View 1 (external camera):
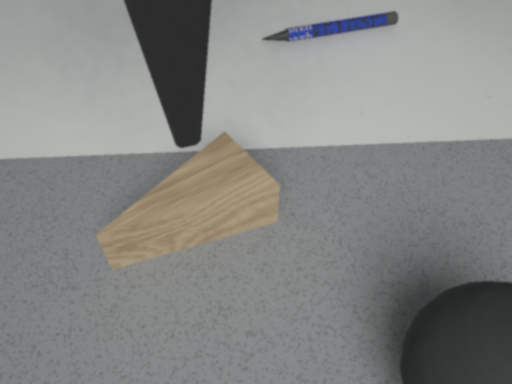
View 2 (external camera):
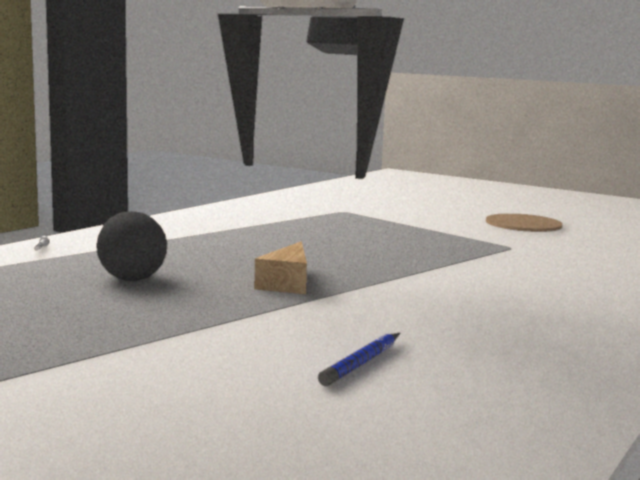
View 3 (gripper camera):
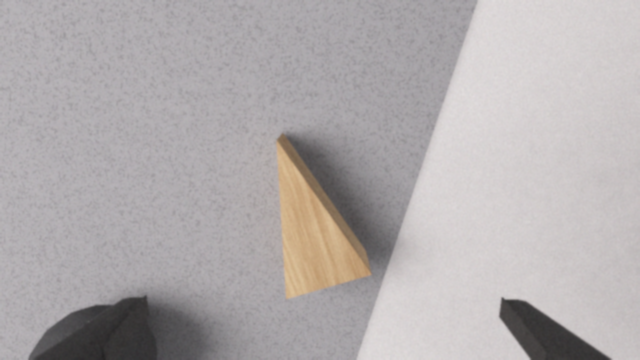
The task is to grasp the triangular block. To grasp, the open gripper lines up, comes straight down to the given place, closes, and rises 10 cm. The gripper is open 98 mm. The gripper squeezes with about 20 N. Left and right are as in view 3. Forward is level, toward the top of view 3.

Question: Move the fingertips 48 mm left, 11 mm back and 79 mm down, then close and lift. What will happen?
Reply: A finger hits the triangular block on the way in.
